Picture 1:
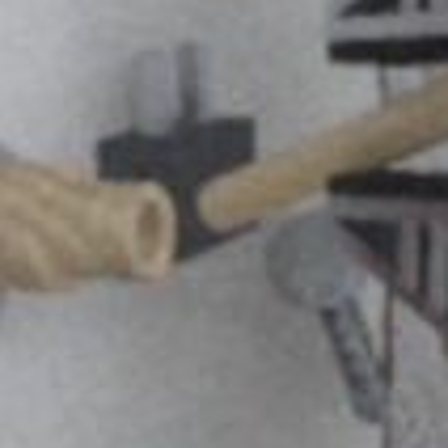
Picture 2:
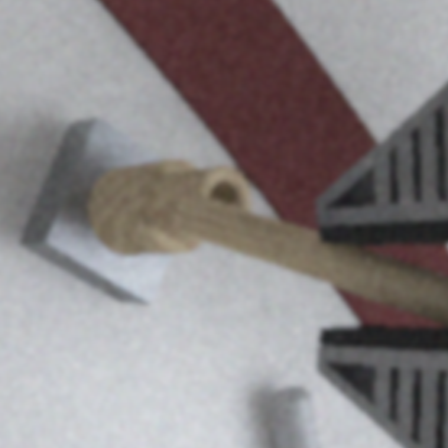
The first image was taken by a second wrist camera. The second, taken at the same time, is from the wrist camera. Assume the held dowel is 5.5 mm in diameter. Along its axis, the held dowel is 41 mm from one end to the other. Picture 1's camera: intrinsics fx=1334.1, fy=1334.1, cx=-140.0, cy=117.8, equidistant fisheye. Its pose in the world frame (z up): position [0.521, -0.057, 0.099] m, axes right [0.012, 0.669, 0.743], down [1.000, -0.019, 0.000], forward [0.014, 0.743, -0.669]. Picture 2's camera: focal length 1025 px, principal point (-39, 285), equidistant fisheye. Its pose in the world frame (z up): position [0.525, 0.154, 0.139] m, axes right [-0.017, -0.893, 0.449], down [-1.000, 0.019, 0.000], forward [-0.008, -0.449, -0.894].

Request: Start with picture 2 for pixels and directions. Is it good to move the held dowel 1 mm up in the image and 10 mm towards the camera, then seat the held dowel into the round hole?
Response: Not yet. That move goes the wrong way. Tilt the held dowel's tail end 20.4° up in the image and 21.6° towards the camera, pivoting on its leading end. Shift the held dowel 1 mm up in the image and 10 mm away from the camera. Then guide it straight in.
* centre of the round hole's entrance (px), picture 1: (153, 233)
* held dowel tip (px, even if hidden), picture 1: (216, 207)
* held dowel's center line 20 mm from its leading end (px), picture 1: (343, 153)
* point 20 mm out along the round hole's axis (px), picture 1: (337, 243)
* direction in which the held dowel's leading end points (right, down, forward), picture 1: [-0.39, 0.31, 0.87]
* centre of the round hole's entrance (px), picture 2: (227, 201)
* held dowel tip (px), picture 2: (184, 212)
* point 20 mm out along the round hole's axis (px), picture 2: (334, 190)
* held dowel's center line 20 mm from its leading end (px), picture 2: (322, 258)
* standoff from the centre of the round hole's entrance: 2 mm
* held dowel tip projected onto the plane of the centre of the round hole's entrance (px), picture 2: (173, 213)
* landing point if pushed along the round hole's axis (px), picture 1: (197, 207)
